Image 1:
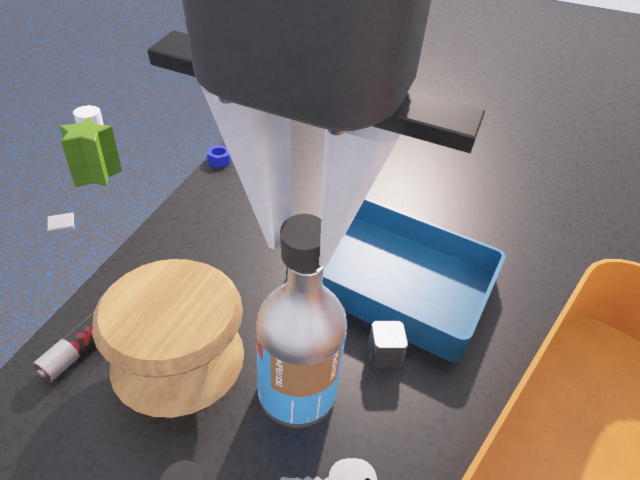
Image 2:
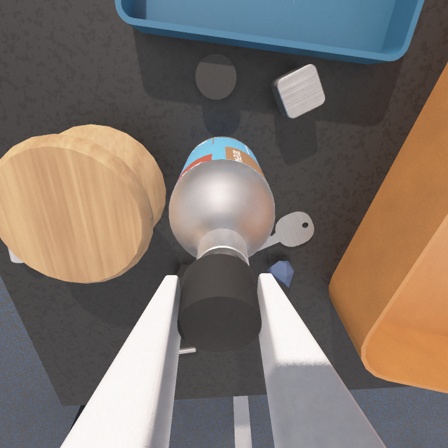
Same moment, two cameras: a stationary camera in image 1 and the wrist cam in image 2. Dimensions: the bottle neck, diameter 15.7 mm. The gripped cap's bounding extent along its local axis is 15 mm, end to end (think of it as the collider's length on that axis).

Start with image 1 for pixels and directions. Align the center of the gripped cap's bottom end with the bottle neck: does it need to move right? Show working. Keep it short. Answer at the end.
Leading end at (304, 254), bottle neck at (306, 262)
Gap along the axis ≈ 4.6 mm
Pushed straight on, it lands at (303, 262)
Its miss has a component of 2.6 px left
Scale that way ≈ 2.31 px/mm
Offset = 2.6 / 2.31 = 1.1 mm
=> yes
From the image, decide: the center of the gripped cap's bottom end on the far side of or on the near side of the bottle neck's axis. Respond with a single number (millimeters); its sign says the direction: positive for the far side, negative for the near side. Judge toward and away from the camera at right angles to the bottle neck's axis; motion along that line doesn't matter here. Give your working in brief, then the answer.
Image 1: leading end at (304, 254), bottle neck at (306, 262)
Image 2: leading end at (218, 281), bottle neck at (222, 270)
Let g be the gap along the axis, d the offset away from image 1's camera, and s the offset to the right in image 1
s ≈ -1.1 mm
In image 1 it looks 3.2 mm out along the axis: 0.72 g + 0.7 d = 3.2
In image 2 it looks 3.0 mm out along the axis: 0.56 g - 0.77 d - 0.3 s = 3.0
Solving: g = 4.6 mm, d = -0.1 mm
=> -0.1
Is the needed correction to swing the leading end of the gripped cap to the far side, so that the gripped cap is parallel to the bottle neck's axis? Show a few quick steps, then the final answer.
If it were straight, the gripped cap would be seen about 47° from end-on
It's seen about 39° from end-on
Its rear end leans 47 - 39 = 8° to the near side, so its leading end points to the far side
=> no
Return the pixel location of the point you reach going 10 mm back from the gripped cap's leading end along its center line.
(304, 239)
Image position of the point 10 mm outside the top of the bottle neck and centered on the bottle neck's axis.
(307, 245)
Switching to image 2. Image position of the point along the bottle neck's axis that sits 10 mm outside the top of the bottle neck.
(222, 292)
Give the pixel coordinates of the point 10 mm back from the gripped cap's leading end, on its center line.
(219, 309)
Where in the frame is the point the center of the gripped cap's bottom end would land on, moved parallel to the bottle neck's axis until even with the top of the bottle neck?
(219, 271)
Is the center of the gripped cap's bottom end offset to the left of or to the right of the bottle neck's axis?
left
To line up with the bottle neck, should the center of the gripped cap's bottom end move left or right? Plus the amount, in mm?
right, 1.0 mm
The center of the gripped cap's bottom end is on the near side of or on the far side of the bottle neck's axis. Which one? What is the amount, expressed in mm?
far side, 0.6 mm
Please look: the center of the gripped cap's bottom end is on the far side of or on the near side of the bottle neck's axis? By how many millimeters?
far side, 0.6 mm
